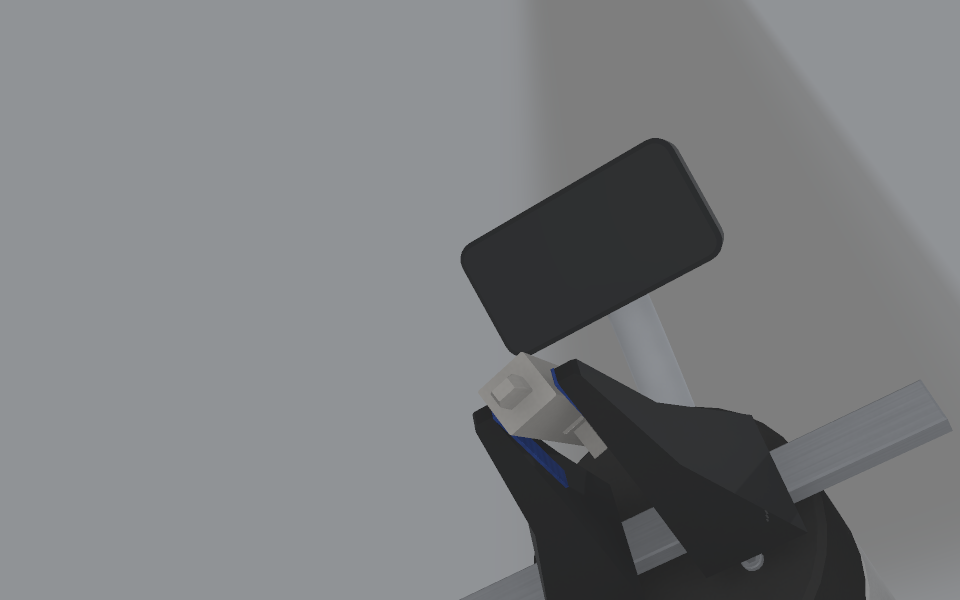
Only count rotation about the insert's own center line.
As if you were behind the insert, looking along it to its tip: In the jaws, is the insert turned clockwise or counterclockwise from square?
Clockwise
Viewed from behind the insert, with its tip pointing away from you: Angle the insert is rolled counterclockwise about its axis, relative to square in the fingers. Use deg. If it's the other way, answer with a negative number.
-14
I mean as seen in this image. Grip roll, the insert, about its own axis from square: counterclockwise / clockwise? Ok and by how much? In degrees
Counterclockwise, 14°
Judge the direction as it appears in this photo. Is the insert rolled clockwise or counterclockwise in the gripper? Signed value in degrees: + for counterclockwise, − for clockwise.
+14
